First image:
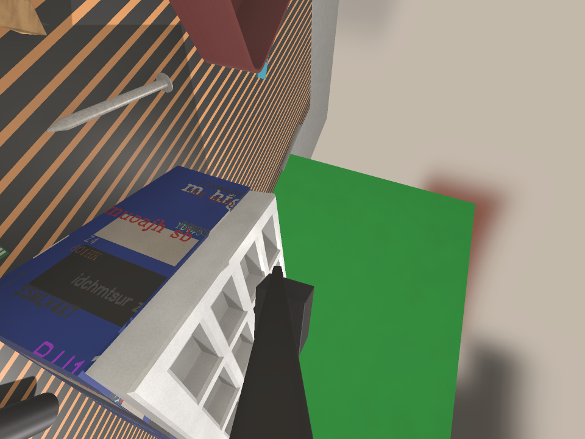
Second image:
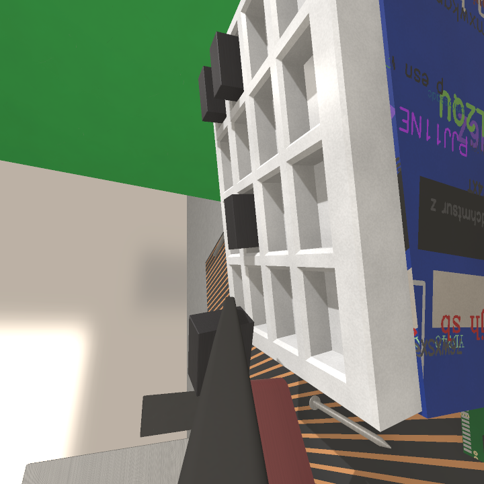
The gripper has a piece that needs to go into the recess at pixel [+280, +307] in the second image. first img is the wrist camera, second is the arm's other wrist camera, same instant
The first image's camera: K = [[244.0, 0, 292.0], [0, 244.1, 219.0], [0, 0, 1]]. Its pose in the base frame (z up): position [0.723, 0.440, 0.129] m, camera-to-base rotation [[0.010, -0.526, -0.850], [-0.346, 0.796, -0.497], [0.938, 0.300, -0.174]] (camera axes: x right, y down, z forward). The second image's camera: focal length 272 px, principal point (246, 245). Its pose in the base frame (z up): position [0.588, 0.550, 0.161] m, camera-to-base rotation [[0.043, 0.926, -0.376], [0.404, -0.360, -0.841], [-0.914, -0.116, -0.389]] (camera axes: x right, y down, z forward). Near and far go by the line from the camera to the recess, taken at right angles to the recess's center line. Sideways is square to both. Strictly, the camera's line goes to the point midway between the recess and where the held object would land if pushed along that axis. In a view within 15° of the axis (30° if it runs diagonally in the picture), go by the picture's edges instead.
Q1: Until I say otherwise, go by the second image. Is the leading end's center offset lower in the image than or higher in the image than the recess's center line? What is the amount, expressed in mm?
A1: lower, 13.3 mm
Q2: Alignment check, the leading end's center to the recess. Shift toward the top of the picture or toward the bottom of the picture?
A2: up
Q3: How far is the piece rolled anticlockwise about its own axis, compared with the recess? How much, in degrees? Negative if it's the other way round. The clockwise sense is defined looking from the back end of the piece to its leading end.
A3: -21
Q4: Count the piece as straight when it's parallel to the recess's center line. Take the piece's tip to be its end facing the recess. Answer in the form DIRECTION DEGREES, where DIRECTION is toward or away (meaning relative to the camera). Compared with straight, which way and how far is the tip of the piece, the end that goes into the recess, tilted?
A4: away 3
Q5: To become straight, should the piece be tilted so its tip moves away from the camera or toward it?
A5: It should be tilted so its tip moves toward the camera.
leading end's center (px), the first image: (261, 305)
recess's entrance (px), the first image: (232, 309)
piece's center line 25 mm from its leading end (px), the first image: (303, 320)
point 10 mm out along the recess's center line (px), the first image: (246, 313)
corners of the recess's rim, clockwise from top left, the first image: (234, 274), (246, 312), (230, 342), (213, 305)
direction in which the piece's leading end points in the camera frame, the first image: [-0.93, -0.19, 0.33]
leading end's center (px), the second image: (244, 342)
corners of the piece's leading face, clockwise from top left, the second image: (240, 305), (254, 321), (248, 380), (236, 360)
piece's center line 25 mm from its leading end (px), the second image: (196, 354)
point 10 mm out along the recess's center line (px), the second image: (263, 310)
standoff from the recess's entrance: 22.5 mm
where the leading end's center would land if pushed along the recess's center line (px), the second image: (282, 333)
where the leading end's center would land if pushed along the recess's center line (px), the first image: (226, 295)
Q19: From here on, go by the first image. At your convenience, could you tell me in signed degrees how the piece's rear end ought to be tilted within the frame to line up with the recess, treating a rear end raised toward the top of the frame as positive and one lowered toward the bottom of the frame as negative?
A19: +3°
